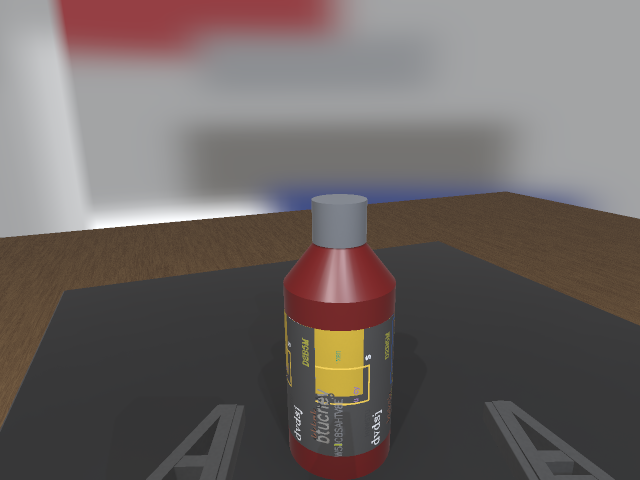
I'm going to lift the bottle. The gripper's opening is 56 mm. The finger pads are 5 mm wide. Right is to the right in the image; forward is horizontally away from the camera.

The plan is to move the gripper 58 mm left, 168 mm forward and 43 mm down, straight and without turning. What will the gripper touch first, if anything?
The bottle

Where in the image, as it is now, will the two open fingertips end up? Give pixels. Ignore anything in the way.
[200, 298] and [289, 297]

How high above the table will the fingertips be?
75 mm

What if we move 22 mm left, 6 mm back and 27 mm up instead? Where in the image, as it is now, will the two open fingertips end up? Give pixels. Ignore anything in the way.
[123, 319] and [396, 315]

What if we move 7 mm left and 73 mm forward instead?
[256, 292] and [398, 290]
